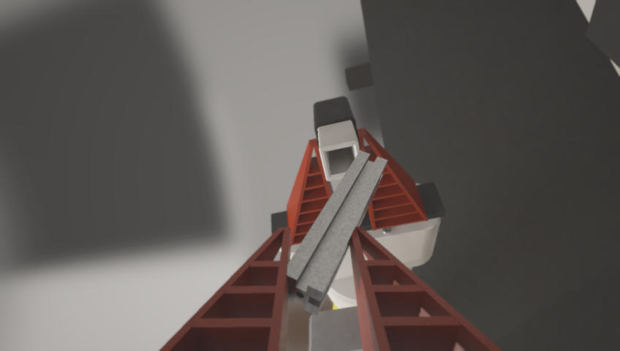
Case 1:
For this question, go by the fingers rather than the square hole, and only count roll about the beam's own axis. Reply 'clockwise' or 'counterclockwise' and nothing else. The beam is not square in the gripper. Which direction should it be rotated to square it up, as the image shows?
counterclockwise
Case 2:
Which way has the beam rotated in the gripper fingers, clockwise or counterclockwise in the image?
Clockwise
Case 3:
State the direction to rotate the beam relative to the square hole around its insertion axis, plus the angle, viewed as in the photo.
counterclockwise, 22°
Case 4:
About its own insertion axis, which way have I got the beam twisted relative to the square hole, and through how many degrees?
Clockwise, through 22 degrees.
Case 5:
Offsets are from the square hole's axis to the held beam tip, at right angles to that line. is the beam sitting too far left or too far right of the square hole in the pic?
too far right
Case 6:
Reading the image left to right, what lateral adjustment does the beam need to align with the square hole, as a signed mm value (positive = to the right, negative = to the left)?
-9.4 mm
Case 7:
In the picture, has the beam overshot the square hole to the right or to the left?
It has overshot to the right.
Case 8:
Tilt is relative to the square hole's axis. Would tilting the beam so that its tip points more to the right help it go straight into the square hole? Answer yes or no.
no
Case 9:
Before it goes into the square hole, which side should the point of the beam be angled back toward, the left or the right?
It should be angled back toward the left.
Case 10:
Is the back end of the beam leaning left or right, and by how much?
Left, 26°
